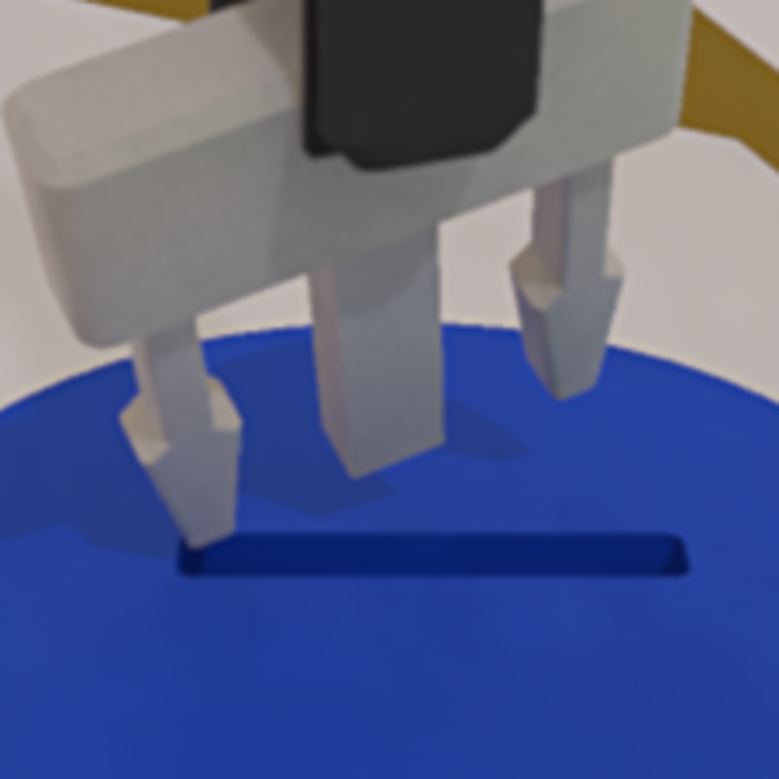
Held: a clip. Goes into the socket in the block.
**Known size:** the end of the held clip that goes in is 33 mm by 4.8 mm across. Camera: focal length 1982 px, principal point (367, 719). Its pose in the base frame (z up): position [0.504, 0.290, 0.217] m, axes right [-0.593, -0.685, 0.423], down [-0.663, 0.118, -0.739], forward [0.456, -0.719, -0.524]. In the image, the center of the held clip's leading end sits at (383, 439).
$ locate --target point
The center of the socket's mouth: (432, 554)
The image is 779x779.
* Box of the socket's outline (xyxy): [173, 533, 693, 576]
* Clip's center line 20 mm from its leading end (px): (369, 227)
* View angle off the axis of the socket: 59°
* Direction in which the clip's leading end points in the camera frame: [0.05, 0.48, 0.87]
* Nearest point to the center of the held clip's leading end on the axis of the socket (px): (434, 470)
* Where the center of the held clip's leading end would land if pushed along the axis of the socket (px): (382, 522)
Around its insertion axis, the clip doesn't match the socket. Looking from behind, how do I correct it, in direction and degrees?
Clockwise by 24°
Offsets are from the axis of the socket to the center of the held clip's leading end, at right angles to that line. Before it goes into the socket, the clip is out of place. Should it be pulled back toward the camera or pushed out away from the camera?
Pulled back
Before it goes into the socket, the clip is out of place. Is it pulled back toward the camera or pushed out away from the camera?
Pushed out
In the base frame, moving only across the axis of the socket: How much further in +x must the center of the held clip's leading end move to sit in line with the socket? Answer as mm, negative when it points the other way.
-5.2
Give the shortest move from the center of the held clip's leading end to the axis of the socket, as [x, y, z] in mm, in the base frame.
[-5.2, 0.6, 1.4]
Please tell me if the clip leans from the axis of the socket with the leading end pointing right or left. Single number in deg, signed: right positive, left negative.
2
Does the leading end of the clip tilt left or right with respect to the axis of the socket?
Right
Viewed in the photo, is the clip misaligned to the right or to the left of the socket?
Left
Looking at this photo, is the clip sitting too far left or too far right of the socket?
It's sitting too far left.
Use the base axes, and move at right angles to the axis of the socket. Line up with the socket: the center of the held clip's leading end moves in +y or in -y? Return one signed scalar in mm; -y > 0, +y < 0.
-0.6
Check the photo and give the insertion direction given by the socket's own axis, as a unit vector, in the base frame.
[-0.28, -0.32, -0.91]
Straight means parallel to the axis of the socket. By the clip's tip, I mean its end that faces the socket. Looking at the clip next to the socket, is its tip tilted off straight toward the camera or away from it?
Its tip is tilted off away from the camera.
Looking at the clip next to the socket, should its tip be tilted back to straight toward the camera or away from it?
Its tip should be tilted back toward the camera.
